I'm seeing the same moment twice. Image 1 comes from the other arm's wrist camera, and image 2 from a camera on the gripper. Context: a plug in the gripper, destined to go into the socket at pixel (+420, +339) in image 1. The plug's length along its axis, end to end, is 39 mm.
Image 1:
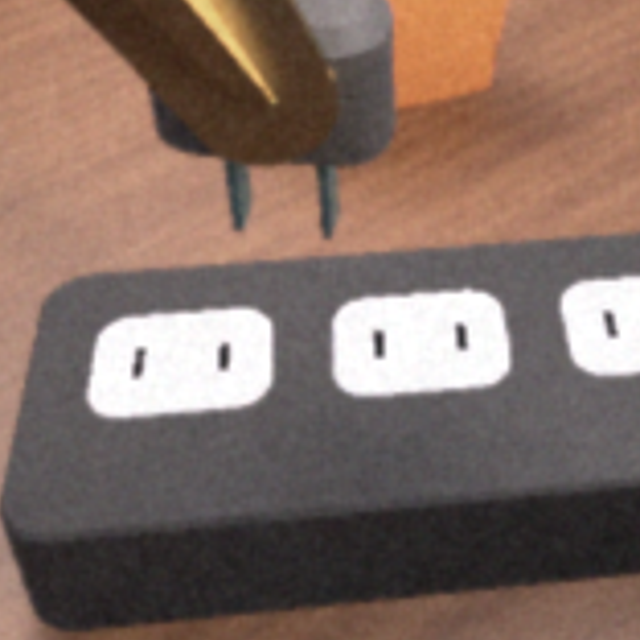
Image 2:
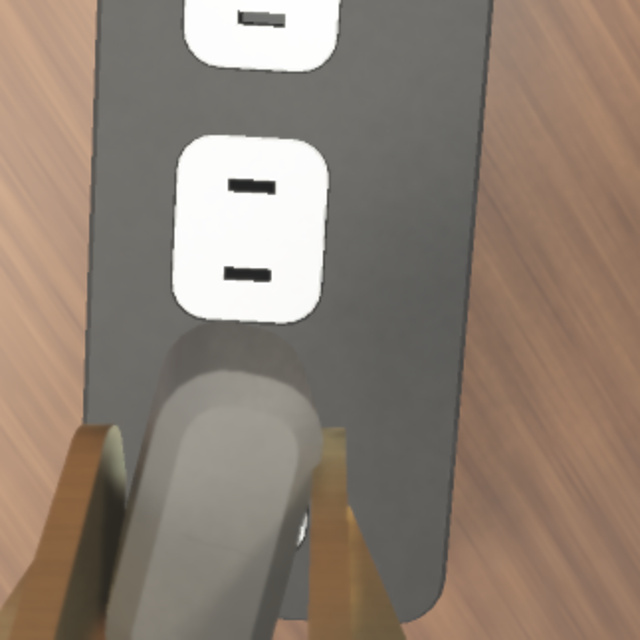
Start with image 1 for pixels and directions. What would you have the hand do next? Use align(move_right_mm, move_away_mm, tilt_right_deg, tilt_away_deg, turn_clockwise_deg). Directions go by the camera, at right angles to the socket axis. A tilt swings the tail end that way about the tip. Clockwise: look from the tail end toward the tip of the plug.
align(17.9, -3.5, -1, 5, -11)
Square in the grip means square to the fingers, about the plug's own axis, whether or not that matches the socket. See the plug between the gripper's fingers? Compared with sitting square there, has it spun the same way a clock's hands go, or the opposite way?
It has spun the same way as a clock's hands, by 14°.
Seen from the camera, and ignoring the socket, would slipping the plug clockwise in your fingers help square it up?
No
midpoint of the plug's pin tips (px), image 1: (287, 222)
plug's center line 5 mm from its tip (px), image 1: (284, 196)
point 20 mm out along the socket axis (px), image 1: (414, 238)
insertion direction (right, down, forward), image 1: [-0.01, 0.78, 0.63]
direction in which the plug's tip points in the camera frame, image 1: [-0.05, 0.72, 0.70]
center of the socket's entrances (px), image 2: (249, 230)
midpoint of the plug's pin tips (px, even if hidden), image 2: (210, 407)
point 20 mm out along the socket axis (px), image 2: (241, 263)
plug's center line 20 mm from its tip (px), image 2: (212, 469)
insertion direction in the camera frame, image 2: [-0.03, -0.15, 0.99]
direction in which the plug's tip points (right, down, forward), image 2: [-0.12, -0.12, 0.98]
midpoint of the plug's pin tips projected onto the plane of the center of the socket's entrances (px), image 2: (223, 352)
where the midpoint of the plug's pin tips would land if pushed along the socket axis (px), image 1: (302, 336)
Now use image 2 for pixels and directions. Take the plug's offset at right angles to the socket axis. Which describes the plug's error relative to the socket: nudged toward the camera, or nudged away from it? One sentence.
It's nudged away from the camera.
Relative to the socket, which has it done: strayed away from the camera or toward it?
away
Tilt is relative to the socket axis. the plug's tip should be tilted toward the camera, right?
yes
